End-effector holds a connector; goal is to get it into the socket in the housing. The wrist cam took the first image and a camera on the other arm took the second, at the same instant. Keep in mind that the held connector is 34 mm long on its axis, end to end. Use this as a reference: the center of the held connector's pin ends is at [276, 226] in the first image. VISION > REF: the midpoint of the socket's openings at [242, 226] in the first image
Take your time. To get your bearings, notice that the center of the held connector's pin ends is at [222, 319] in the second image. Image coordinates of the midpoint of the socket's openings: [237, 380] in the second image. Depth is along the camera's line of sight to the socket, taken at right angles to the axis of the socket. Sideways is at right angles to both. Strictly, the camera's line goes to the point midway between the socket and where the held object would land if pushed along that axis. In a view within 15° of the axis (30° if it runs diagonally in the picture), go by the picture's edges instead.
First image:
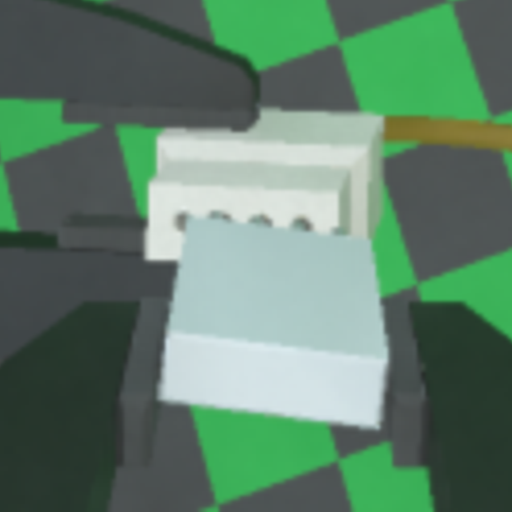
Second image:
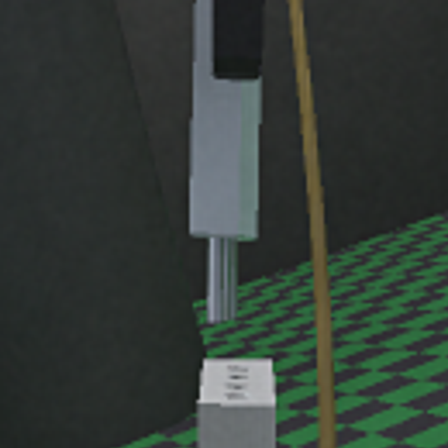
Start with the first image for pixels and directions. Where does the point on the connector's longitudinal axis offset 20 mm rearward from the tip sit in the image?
[274, 308]
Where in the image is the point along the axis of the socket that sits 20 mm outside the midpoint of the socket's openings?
[196, 302]
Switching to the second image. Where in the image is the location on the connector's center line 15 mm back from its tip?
[226, 158]
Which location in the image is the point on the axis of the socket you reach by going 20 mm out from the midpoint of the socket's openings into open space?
[241, 159]
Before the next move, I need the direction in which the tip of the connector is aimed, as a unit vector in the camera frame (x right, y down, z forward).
[-0.02, 0.98, -0.22]
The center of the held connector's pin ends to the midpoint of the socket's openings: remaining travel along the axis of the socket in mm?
4.7 mm
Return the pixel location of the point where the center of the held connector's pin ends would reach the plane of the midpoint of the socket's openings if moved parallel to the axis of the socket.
[221, 371]
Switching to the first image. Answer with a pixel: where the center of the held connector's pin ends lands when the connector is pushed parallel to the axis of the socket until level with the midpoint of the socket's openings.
[284, 210]
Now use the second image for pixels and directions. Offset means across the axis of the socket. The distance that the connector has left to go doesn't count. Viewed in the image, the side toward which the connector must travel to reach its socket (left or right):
Right
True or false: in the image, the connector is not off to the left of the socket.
False
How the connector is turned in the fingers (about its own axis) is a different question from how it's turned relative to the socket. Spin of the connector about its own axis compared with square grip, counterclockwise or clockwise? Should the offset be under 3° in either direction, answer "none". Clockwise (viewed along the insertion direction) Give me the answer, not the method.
Clockwise
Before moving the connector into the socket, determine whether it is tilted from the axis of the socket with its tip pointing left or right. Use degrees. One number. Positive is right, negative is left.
-0.2
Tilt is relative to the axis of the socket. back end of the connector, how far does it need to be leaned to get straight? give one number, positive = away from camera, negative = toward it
-9.0°
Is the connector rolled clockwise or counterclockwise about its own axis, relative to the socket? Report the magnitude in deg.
7.1° clockwise
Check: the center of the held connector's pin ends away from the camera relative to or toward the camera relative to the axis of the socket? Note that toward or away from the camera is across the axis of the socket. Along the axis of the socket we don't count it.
Away
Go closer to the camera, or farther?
Closer.
